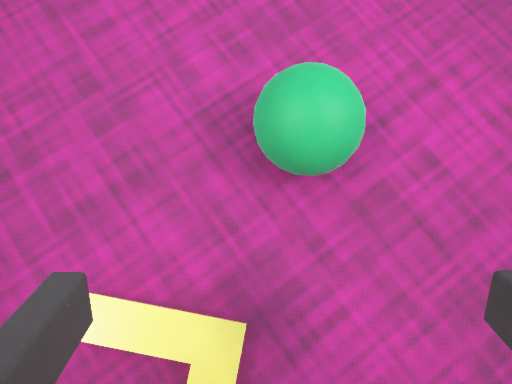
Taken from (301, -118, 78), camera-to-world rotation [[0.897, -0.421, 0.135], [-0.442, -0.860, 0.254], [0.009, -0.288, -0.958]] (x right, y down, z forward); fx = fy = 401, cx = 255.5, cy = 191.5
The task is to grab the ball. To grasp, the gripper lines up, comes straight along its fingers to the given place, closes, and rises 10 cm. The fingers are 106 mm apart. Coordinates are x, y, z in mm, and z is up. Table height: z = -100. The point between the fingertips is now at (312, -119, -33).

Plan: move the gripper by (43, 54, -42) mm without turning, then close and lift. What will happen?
It's held firmly, and lifts cleanly.

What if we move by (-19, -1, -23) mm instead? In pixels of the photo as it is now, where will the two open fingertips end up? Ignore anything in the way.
(63, 331) and (400, 329)

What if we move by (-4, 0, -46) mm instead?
(127, 307) and (409, 305)

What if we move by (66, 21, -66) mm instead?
(267, 195) and (497, 195)

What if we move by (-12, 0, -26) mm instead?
(87, 317) and (412, 315)

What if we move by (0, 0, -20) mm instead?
(115, 299) and (451, 298)
